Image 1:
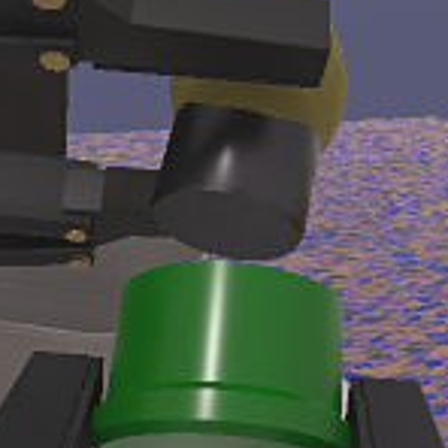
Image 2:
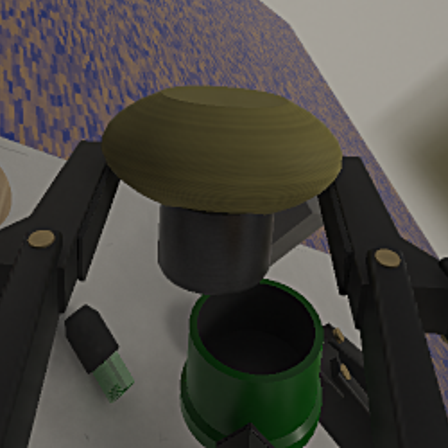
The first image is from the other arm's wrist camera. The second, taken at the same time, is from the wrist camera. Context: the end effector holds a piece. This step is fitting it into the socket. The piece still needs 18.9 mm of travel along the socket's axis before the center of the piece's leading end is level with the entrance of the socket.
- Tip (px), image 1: (225, 227)
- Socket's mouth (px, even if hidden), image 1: (232, 305)
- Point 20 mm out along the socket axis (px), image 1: (242, 192)
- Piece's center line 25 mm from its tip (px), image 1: (253, 111)
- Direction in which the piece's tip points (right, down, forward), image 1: [-0.18, 0.84, -0.51]
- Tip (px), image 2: (213, 262)
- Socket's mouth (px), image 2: (256, 323)
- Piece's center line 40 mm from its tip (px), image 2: (224, 104)
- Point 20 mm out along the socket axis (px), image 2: (262, 256)
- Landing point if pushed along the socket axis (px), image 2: (209, 326)
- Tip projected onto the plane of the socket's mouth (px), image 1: (216, 329)
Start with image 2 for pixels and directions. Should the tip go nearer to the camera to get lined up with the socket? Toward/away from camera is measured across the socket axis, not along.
No
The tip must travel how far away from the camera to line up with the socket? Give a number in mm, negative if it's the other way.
2.3
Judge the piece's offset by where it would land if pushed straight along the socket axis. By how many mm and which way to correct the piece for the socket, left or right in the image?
11.9 mm right
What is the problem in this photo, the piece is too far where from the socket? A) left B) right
A
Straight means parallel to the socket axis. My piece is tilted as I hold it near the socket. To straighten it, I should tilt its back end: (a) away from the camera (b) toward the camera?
b
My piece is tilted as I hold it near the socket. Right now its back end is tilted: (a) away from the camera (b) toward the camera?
a
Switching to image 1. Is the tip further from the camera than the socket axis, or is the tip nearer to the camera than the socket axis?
Further
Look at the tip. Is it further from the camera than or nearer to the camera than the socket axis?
Further
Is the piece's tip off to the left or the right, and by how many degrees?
The left, 7°
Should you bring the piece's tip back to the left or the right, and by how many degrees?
The right, 7°
